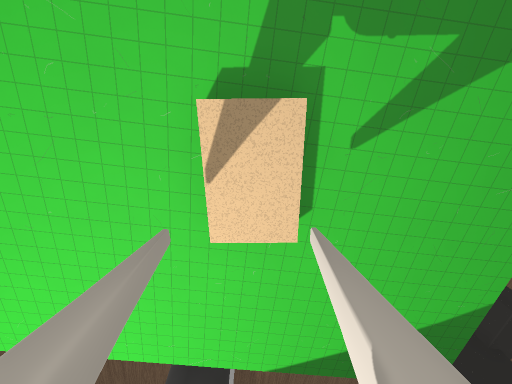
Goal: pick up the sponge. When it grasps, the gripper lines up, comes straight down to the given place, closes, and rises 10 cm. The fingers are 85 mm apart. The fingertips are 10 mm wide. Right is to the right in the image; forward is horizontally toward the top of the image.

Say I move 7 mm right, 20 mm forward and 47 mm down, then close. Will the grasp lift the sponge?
Yes.

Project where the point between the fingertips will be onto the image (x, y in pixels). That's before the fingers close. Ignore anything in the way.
(251, 178)

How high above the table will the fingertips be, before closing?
23 mm

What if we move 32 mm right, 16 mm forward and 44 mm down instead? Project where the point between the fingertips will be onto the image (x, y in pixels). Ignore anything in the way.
(285, 184)

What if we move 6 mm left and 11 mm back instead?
(230, 250)
